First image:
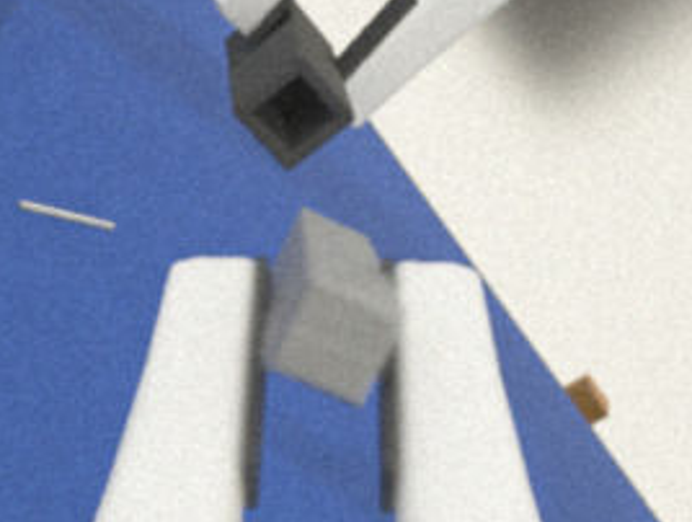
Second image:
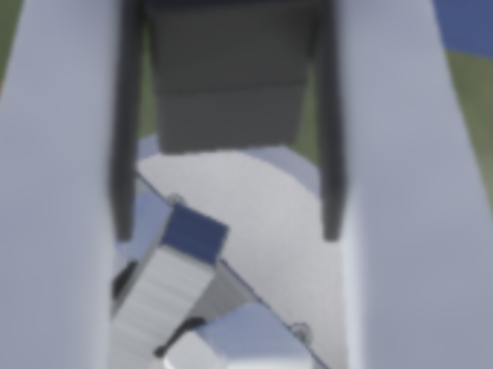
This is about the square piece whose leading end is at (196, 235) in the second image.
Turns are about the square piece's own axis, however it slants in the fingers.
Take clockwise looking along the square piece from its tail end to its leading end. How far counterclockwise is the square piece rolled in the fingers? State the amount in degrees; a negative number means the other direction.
-24

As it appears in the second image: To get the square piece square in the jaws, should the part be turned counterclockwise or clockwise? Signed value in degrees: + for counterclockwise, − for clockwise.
-24

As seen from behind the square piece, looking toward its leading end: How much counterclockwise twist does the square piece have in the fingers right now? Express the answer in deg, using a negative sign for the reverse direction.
-24

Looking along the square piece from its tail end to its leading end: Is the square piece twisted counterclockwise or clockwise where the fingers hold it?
clockwise
